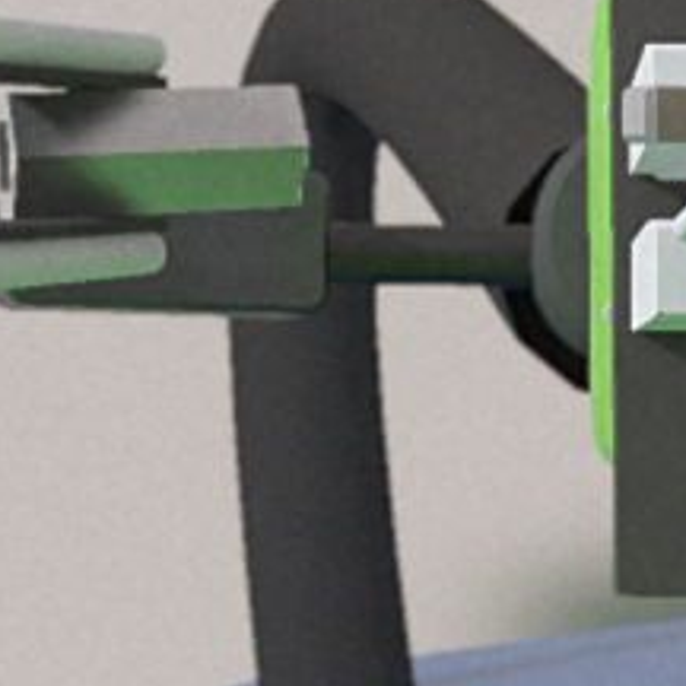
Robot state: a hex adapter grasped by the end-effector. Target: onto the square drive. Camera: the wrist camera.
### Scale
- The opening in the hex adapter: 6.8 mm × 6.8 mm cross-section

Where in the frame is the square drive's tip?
(633, 114)

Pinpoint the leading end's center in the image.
(287, 145)

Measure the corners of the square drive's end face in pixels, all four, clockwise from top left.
(620, 91), (646, 89), (646, 138), (621, 139)

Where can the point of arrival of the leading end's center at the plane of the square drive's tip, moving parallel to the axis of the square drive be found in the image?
(626, 148)

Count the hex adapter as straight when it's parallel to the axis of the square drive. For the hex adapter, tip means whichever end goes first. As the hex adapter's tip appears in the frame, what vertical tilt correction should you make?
Tip tilted down

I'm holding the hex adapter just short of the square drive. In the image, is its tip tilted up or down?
Up

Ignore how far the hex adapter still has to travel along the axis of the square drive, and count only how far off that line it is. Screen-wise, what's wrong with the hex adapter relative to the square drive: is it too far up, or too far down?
It's too far down on the screen.
